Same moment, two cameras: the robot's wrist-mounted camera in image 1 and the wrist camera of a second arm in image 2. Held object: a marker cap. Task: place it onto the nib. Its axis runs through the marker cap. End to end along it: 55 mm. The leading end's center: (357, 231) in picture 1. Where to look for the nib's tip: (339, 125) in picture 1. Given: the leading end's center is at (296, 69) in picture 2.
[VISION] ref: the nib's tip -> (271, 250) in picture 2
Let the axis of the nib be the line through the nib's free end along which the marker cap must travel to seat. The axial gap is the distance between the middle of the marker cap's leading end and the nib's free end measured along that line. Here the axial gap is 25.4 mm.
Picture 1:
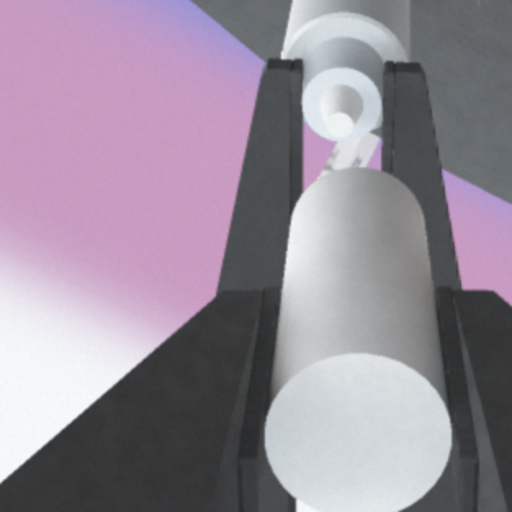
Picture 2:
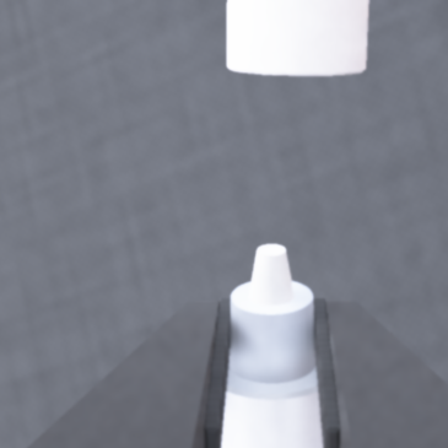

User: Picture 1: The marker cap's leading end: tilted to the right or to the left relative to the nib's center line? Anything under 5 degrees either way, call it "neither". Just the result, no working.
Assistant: neither
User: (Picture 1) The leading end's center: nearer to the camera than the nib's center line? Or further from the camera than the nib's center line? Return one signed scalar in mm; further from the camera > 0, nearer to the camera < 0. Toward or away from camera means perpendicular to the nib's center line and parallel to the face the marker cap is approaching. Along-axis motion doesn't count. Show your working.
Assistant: Picture 1: leading end at (357, 231), nib at (339, 125)
Picture 2: leading end at (296, 69), nib at (271, 250)
Let g be the gap along the axis, d the offset away from picture 1's camera, and s the offset to the right in picture 1
s ≈ 3.6 mm
In picture 1 it looks 12.9 mm out along the axis: 0.41 g + 0.91 d - 0.02 s = 12.9
In picture 2 it looks 22.3 mm out along the axis: 0.92 g - 0.38 d - 0.02 s = 22.3
Solving: g = 25.5 mm, d = 2.8 mm
Answer: 2.8
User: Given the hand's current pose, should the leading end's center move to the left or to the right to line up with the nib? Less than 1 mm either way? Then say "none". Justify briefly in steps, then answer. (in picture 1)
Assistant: Leading end at (357, 231), nib at (339, 125)
Gap along the axis ≈ 25.4 mm
Pushed straight on, it lands at (363, 145)
Its miss has a component of 25.2 px to the right
Scale that way ≈ 7.07 px/mm
Offset = 25.2 / 7.07 = 3.6 mm
Answer: left
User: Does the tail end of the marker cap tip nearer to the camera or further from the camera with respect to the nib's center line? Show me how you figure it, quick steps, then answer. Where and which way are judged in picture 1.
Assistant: Leading end at (357, 231)
50 mm back along its center line: (358, 412)
If it were straight, that would be at (342, 477)
The difference has a component of 62.7 px nearer to the camera
At about 8.36 px/mm, that's 62.7 / 8.36 = 7.5 mm
Its tail end leans asin(7.5 / 50) = 9° that way, so its leading end points further from the camera
Answer: nearer
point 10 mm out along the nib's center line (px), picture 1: (336, 156)
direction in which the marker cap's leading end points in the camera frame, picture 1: [0.00, -0.42, 0.91]
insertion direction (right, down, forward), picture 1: [0.04, -0.55, 0.84]
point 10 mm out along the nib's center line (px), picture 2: (270, 180)
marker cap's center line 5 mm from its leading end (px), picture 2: (297, 27)
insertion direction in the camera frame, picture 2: [0.01, 0.89, 0.46]
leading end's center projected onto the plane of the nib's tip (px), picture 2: (296, 258)
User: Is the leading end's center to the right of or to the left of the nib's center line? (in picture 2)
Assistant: right
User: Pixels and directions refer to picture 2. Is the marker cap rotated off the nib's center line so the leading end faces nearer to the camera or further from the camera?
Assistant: nearer
